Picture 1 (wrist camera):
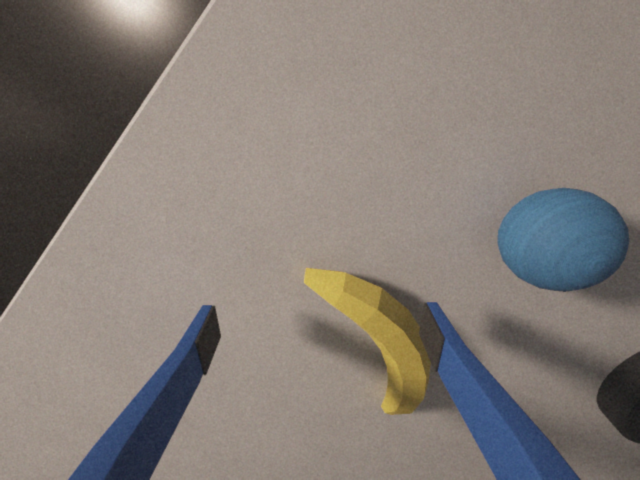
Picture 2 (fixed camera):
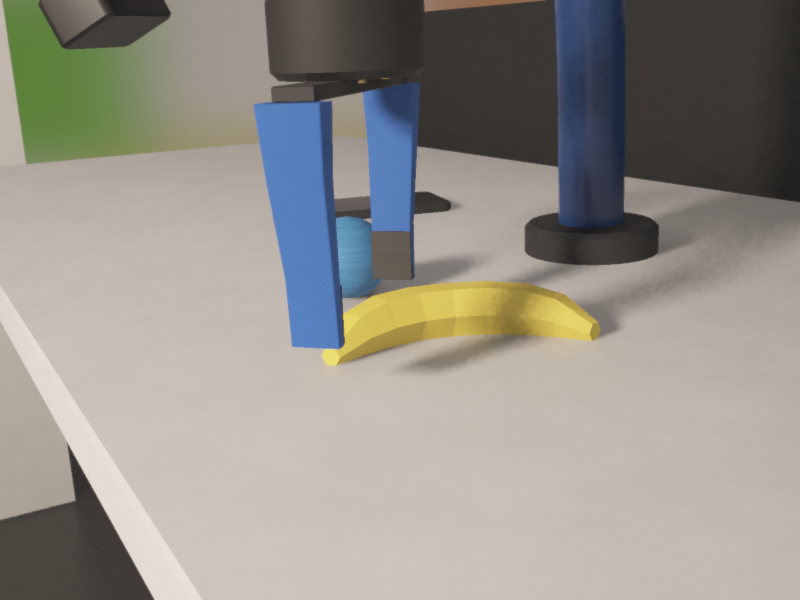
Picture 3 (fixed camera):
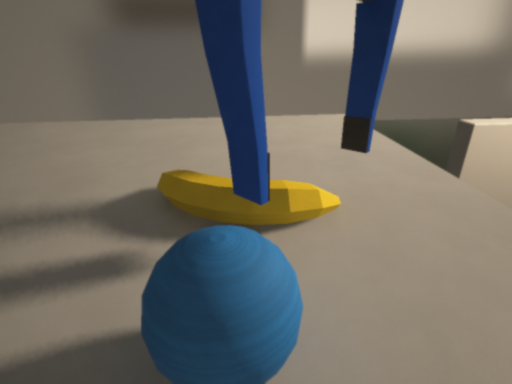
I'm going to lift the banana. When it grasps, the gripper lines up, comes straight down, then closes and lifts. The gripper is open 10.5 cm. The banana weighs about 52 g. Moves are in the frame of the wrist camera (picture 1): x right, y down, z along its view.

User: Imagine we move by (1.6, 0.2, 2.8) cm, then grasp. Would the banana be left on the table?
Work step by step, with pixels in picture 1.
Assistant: Open fingertips: (260, 312) and (433, 310)
Their height above the table: 0.2 cm
Way in: clear.
The fingers overlap it by 2.2 cm from their tips.
Width at the pads: 6.5 cm
Once gripped, the pads press on it head-on.
Weight: about 52 g
Center of mass: (389, 345), 2.1 cm horizontally from the middle of where it's gripped
The pads can hold that.
Answer: No

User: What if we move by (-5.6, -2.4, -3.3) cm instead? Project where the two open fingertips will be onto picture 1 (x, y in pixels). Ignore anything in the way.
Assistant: (54, 282) and (310, 279)

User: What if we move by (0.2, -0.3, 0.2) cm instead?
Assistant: (224, 313) and (423, 311)

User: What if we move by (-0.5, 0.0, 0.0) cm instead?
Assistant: (209, 321) and (412, 318)
